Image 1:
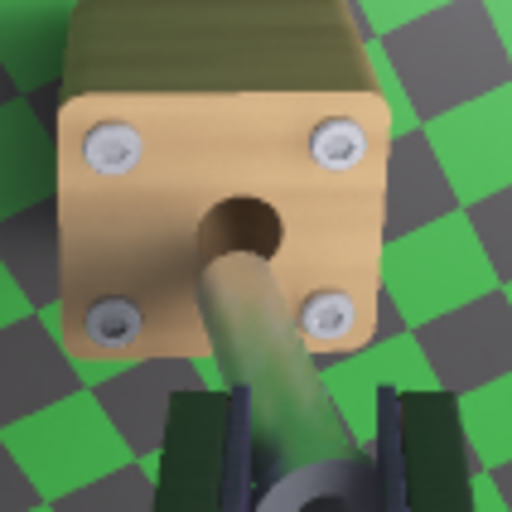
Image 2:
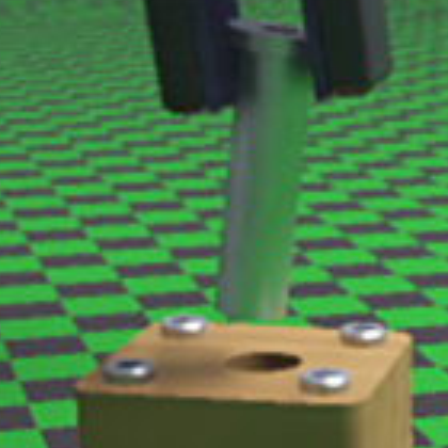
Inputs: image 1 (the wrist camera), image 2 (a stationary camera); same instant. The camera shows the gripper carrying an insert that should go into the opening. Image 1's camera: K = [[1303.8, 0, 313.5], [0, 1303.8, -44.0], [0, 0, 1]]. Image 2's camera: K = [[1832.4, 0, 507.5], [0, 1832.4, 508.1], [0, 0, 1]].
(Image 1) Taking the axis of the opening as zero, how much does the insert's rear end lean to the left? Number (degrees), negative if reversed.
-8
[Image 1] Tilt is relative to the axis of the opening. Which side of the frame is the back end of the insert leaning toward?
Right
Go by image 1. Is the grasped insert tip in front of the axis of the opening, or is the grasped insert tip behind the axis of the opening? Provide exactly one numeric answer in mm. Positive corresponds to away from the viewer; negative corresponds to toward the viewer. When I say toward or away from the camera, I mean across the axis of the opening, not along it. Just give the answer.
2.0
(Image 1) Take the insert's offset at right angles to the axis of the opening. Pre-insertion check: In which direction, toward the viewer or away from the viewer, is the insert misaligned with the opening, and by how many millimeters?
Away from the viewer, 2.0 mm
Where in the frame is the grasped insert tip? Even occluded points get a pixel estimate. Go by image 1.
(235, 288)
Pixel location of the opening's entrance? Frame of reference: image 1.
(240, 234)
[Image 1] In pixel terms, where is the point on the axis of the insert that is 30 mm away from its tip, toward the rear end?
(314, 497)
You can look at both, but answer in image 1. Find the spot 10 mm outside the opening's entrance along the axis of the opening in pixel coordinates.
(247, 288)
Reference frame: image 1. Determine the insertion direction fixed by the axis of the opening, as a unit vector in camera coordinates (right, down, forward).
[-0.12, -0.34, 0.93]
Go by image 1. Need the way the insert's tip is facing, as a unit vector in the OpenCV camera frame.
[-0.27, -0.33, 0.91]
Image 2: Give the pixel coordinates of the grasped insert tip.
(249, 311)
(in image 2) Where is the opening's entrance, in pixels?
(264, 362)
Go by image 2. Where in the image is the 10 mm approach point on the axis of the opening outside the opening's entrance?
(261, 279)
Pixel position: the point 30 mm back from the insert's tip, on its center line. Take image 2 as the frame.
(277, 50)
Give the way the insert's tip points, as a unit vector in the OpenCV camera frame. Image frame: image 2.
[-0.15, 0.92, 0.35]
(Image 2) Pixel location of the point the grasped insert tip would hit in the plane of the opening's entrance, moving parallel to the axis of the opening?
(252, 366)
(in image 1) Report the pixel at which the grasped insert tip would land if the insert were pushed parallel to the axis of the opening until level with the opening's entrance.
(231, 251)
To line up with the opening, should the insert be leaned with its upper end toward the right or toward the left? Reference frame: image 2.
Its upper end should be leaned toward the left.
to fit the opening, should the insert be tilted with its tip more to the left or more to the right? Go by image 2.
right
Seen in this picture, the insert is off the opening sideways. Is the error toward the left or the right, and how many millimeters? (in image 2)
Toward the left, 1.4 mm
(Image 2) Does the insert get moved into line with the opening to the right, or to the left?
right
